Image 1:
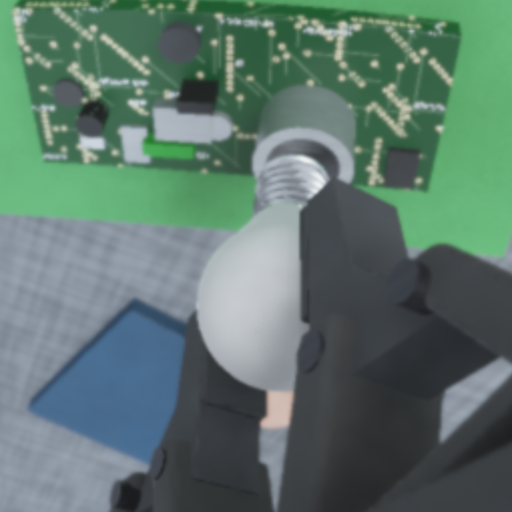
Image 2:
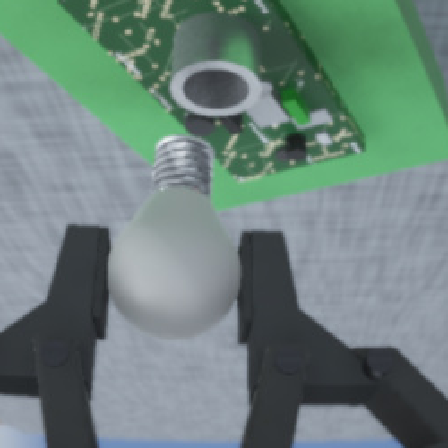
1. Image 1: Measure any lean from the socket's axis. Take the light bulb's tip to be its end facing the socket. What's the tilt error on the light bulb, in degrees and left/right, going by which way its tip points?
2° left
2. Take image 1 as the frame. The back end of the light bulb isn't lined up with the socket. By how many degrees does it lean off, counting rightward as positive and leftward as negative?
+2°
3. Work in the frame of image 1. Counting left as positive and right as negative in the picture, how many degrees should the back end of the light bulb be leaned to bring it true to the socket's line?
2°
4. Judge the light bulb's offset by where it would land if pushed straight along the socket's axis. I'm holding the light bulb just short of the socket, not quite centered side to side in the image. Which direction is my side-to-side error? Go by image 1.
Leftward.
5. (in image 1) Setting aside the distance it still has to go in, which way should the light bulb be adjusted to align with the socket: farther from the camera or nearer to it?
Farther
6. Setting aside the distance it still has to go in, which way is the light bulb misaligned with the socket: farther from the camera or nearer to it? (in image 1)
Nearer
